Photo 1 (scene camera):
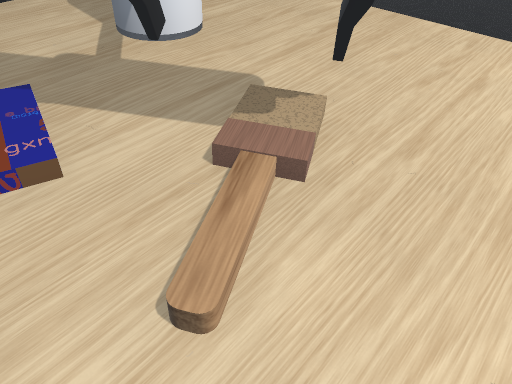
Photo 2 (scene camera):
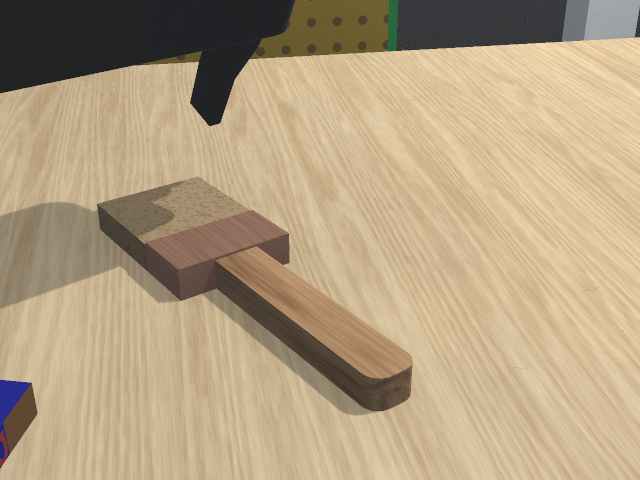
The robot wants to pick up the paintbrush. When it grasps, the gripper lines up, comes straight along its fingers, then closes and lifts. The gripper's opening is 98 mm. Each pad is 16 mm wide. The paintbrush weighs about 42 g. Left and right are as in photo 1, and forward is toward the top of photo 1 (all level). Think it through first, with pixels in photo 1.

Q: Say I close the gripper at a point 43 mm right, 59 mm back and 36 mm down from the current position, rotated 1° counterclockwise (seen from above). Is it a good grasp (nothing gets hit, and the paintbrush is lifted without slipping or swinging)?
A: Open fingertips: (232, 144) and (425, 170)
Their height above the table: 6 mm
Way in: a finger hits the paintbrush at (216, 144).
Answer: No
